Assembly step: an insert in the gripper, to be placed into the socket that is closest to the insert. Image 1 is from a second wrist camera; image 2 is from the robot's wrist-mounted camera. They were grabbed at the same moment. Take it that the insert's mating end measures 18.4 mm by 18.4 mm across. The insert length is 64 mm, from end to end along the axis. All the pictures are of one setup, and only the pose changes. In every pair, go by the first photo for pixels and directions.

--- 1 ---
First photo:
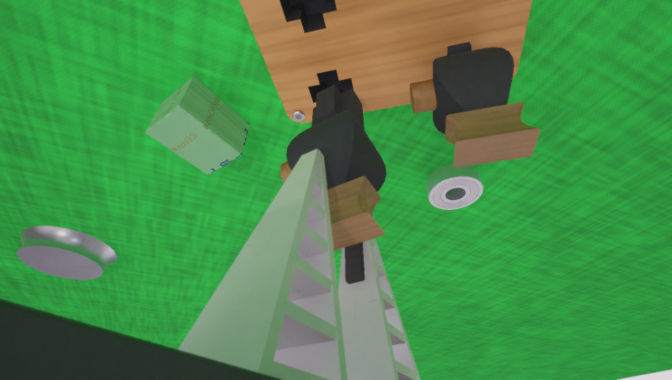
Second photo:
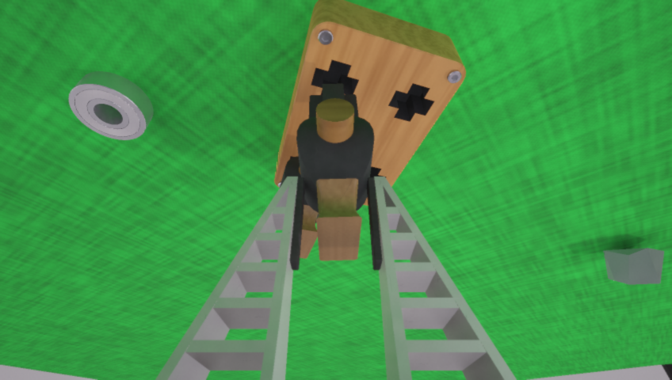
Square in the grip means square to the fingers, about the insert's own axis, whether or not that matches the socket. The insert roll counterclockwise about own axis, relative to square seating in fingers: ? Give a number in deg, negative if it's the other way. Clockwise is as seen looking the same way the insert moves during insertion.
0

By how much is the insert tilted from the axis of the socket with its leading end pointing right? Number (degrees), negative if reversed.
0

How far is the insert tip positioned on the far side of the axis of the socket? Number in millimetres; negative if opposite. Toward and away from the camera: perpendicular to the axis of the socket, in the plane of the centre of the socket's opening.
-1

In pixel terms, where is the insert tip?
(337, 105)

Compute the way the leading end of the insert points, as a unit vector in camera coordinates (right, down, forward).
[0.00, -0.74, 0.67]

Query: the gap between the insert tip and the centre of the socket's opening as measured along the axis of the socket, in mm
11 mm

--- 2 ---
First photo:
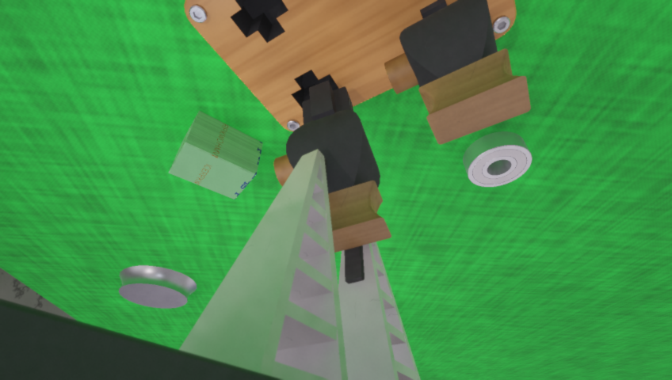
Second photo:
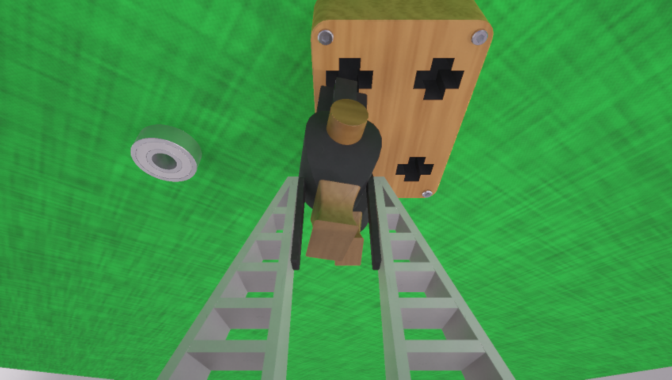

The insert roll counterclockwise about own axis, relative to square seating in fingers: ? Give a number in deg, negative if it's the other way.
-10

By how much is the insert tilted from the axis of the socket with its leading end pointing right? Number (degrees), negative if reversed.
-6

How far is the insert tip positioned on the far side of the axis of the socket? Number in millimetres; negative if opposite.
0

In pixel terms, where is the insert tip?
(326, 101)

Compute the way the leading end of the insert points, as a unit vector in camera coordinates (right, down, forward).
[-0.10, -0.77, 0.63]

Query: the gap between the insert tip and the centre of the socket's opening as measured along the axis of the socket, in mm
6 mm

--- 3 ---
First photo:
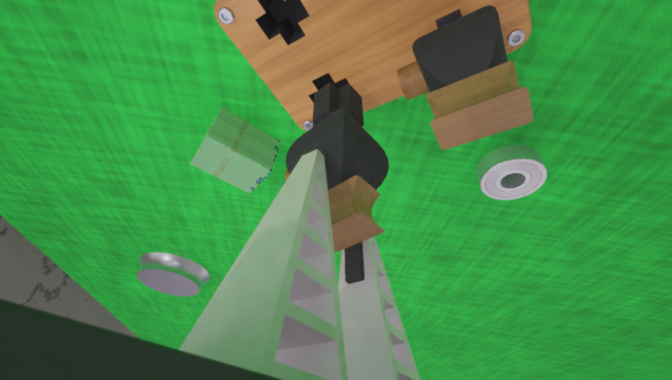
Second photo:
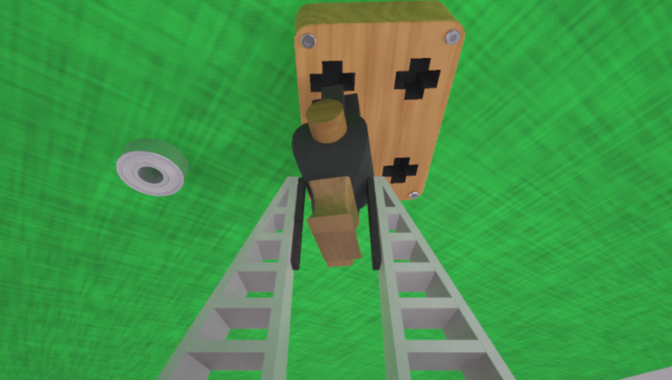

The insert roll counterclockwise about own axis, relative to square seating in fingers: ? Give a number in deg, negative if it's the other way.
11

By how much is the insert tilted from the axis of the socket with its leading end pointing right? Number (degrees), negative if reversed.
-5

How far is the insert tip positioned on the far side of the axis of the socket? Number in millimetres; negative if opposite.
-4

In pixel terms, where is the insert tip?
(337, 101)

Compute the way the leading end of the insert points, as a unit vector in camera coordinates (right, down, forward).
[0.00, -0.77, 0.64]

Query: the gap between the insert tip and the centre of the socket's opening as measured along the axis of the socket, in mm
10 mm

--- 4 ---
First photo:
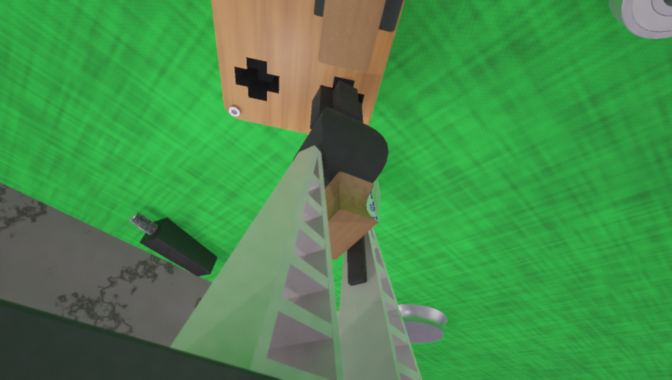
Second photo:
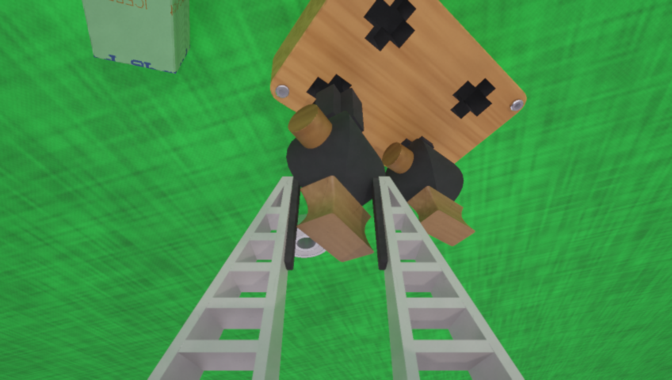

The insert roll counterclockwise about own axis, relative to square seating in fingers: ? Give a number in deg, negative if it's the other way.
32

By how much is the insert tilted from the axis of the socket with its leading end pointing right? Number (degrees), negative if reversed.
-8

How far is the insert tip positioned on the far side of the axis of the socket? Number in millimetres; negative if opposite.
-2

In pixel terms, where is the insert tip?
(337, 101)

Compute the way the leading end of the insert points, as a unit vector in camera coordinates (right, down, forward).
[0.00, -0.77, 0.64]

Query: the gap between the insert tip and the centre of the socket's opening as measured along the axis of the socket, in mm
6 mm

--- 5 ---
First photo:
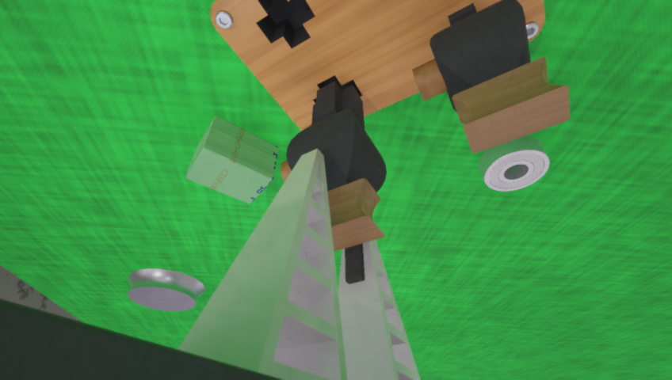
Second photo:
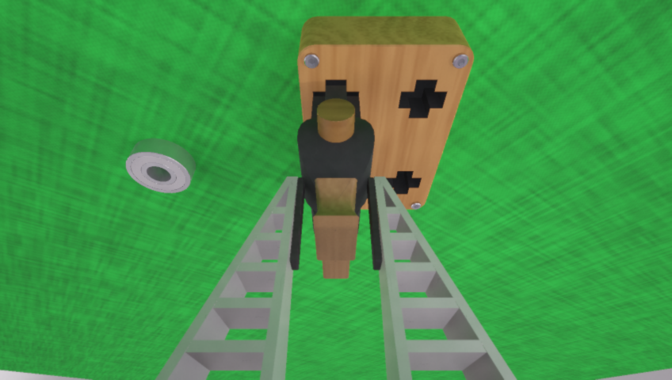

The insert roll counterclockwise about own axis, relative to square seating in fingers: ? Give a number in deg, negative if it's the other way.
0

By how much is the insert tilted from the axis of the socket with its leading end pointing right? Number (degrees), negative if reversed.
0

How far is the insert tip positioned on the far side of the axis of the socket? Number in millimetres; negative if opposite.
0

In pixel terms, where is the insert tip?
(337, 102)

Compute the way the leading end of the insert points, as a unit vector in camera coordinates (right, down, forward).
[0.00, -0.77, 0.64]

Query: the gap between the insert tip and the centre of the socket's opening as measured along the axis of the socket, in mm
3 mm

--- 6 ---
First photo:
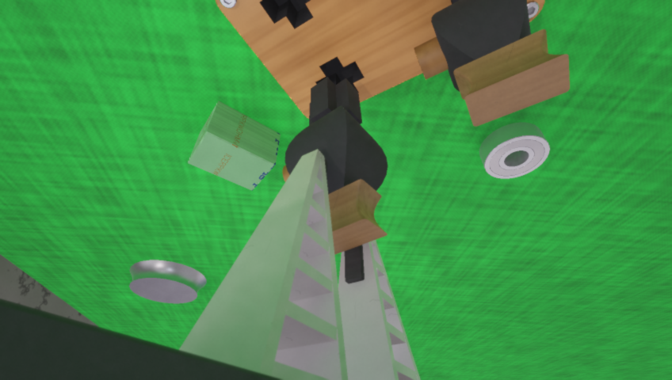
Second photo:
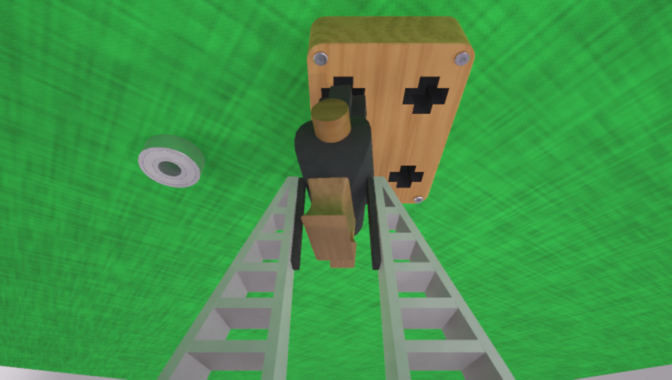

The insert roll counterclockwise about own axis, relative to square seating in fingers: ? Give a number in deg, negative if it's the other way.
8

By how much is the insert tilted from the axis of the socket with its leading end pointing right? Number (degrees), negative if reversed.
-2

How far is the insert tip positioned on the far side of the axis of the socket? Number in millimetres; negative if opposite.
1

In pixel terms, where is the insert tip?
(333, 96)

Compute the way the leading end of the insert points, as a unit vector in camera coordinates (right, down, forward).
[-0.04, -0.81, 0.59]

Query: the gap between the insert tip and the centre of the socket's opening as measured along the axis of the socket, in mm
10 mm
